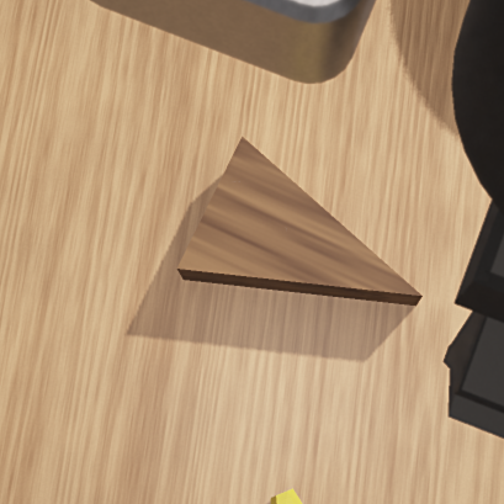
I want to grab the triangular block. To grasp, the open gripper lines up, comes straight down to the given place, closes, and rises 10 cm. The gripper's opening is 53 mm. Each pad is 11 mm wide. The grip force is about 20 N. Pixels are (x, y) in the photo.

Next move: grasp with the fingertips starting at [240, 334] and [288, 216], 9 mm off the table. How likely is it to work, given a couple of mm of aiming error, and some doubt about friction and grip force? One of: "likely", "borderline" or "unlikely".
unlikely
